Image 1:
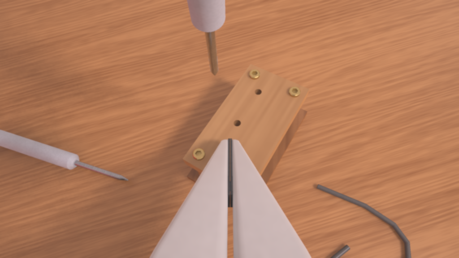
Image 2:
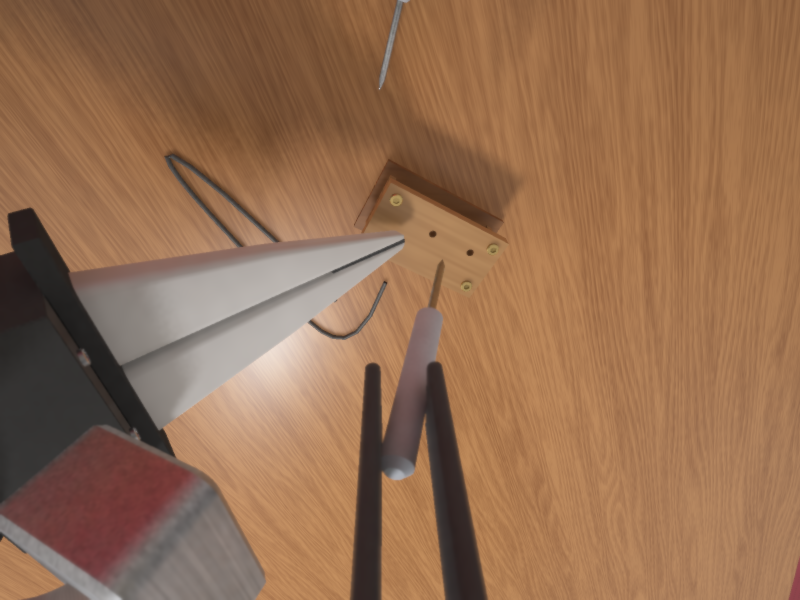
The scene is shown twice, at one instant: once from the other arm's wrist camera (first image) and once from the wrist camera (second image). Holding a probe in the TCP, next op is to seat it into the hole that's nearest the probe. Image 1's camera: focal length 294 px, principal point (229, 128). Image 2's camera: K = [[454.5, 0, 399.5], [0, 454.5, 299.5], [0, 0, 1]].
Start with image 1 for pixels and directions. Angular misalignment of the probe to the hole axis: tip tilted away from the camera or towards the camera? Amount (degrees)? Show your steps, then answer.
If it were straight, the probe would be seen about 38° from end-on
It's seen about 25° from end-on
Its rear end leans 38 - 25 = 13° towards the camera, so its tip points away from the camera
So: away, 13 deg
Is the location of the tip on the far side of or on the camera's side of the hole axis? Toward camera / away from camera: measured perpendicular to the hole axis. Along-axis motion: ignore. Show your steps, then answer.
Image 1: tip at (214, 75), hole at (237, 123)
Image 2: tip at (442, 259), hole at (432, 234)
Let g be the gap along the axis, d the offset away from image 1's camera, and s the offset to the right in image 1
s ≈ -6.2 mm
In image 1 it looks 18.5 mm out along the axis: 0.48 g + 0.88 d + 0.04 s = 18.5
In image 2 it looks 1.5 mm across the axis (right is positive): 1.0 d - 0.05 s = 1.5
Solving: g = 36.9 mm, d = 1.2 mm
So: far side
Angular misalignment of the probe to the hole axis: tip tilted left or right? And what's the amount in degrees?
left, 2 deg
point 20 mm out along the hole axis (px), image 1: (234, 100)
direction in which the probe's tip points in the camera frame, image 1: [0.00, 0.24, 0.97]
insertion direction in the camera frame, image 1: [0.07, 0.46, 0.89]
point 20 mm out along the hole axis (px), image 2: (437, 254)
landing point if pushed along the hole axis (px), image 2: (433, 221)
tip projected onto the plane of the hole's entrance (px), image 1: (224, 122)
